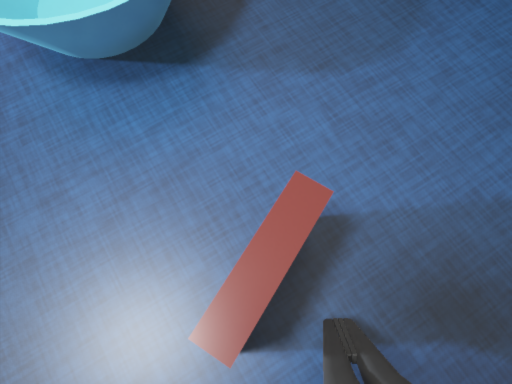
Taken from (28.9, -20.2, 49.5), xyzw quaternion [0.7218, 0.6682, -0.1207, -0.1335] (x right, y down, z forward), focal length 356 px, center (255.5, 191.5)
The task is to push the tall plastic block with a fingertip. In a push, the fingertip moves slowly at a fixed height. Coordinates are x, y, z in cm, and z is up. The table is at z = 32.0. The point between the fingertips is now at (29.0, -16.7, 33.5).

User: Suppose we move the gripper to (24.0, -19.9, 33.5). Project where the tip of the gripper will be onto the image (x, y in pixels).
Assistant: (253, 215)

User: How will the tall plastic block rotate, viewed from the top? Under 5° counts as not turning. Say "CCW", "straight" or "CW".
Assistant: CCW

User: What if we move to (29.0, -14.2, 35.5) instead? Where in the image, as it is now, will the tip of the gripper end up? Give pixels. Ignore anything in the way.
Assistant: (416, 315)

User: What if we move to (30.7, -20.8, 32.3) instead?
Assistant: (244, 371)

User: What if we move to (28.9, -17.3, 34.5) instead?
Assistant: (326, 321)

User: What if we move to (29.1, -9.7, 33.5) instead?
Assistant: (500, 311)
